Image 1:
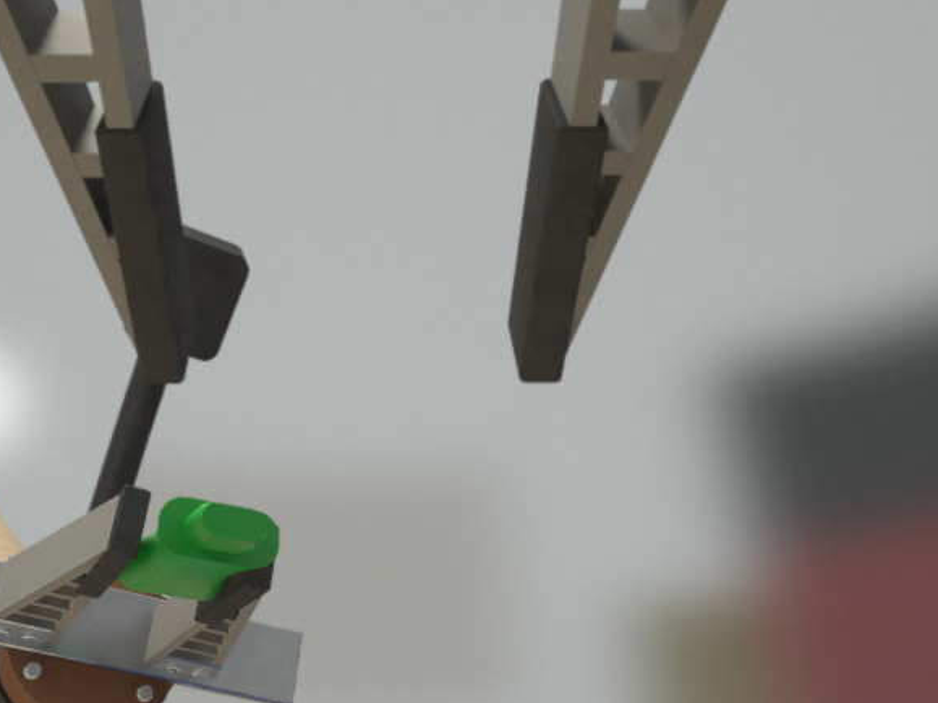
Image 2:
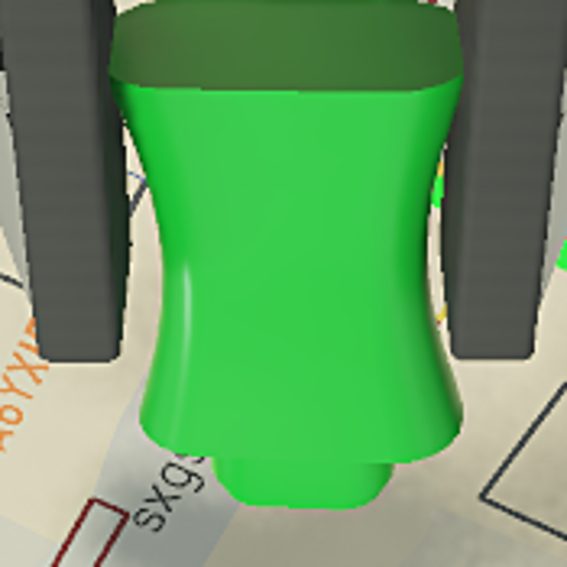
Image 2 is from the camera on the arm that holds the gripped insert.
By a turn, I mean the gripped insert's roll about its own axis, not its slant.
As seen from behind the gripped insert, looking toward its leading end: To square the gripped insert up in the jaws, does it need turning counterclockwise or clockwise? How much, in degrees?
5° counterclockwise
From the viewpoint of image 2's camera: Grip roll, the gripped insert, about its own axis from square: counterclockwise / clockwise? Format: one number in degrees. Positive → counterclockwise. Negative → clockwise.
-5
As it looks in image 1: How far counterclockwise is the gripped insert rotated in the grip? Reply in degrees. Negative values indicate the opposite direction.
5
